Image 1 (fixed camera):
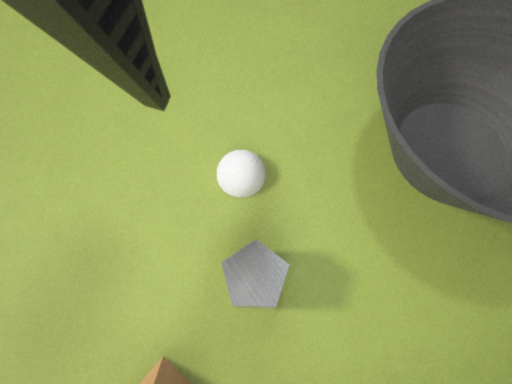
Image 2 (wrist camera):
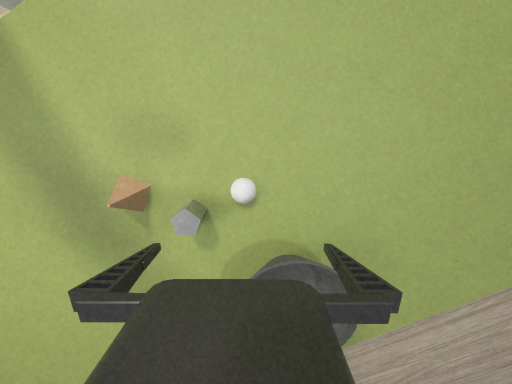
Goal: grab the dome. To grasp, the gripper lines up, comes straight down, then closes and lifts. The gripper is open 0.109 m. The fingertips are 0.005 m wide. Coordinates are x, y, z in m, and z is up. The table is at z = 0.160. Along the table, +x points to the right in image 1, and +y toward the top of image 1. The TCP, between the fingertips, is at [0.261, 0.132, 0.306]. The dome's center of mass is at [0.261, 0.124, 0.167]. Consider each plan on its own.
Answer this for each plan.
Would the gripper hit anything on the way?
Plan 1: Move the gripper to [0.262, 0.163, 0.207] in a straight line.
No.
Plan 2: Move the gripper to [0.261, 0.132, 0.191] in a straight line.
No.
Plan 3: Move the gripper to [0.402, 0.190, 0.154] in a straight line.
Yes.
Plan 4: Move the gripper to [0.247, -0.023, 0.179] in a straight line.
Yes.
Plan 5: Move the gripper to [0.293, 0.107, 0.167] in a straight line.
Yes.
